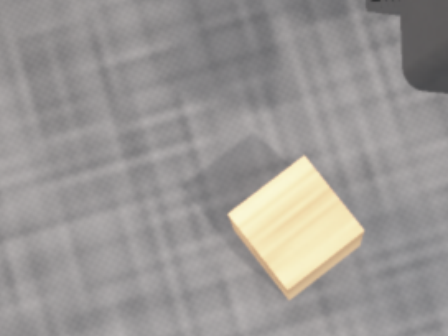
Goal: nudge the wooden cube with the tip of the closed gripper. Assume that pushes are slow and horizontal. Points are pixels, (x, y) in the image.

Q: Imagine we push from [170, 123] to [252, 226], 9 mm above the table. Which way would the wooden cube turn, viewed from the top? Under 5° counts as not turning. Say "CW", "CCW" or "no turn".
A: CCW
